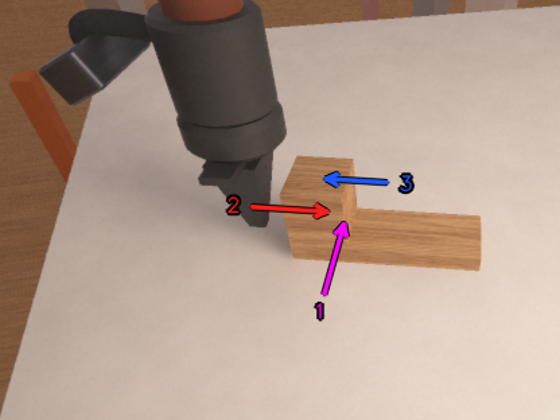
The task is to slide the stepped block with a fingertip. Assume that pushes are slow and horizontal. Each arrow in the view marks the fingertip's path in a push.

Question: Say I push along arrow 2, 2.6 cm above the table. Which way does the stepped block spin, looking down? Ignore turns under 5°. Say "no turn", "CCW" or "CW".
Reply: no turn
